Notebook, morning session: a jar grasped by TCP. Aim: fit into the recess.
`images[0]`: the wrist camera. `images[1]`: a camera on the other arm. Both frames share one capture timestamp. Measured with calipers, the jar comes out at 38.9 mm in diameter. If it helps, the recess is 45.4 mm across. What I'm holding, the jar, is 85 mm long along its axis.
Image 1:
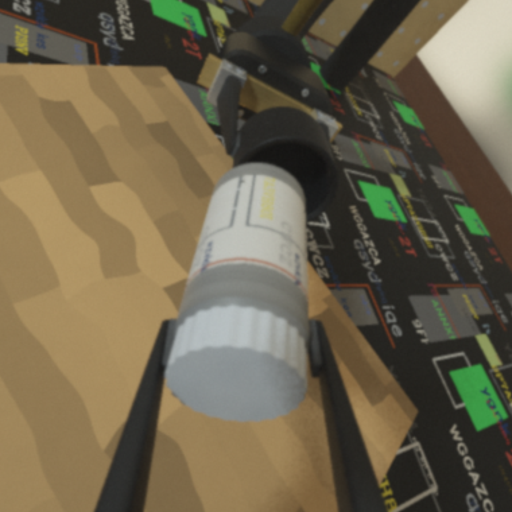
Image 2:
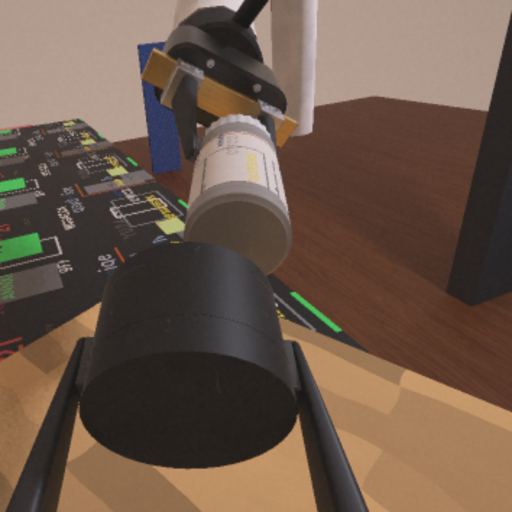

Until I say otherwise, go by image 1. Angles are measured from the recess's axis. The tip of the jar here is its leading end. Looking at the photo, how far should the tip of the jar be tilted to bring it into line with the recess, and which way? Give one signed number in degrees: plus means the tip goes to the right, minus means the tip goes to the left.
-6°
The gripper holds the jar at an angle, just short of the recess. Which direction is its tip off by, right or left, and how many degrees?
Right, 6 degrees
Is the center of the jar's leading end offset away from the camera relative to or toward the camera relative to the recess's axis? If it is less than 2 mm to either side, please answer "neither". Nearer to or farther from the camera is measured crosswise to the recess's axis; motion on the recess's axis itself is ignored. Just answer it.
Toward
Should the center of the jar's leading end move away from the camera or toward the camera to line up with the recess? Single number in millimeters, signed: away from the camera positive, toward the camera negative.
+12.2
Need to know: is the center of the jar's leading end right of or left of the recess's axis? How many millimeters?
12.7 mm left
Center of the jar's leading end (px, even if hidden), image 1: [258, 201]
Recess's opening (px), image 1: [285, 187]
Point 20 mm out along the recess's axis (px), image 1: [288, 210]
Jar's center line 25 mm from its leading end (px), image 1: [253, 239]
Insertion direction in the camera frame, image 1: [-0.02, -0.64, 0.77]
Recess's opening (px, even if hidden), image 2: [187, 307]
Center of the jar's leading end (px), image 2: [237, 244]
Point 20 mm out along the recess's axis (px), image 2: [188, 265]
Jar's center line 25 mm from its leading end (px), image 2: [236, 208]
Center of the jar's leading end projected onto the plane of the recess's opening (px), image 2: [245, 301]
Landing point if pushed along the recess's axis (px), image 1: [257, 168]
